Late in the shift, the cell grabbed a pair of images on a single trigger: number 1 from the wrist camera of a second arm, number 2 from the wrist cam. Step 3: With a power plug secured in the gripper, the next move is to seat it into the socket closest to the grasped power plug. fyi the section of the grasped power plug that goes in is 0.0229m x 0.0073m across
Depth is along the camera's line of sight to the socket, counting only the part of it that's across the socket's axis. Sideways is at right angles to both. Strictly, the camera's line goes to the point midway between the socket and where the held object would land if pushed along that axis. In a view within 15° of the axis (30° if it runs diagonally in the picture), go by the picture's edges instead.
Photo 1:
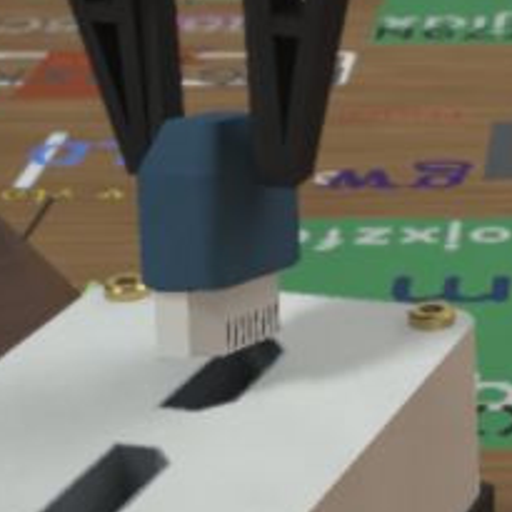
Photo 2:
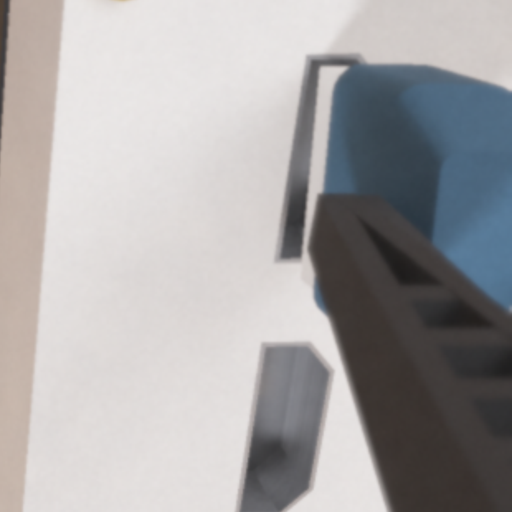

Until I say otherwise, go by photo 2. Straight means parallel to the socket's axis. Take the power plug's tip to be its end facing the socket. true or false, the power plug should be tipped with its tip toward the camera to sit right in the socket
true
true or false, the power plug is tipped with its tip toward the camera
false
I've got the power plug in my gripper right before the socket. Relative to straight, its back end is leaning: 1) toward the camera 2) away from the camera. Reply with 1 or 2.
1
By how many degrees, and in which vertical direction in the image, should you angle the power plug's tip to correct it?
6° up
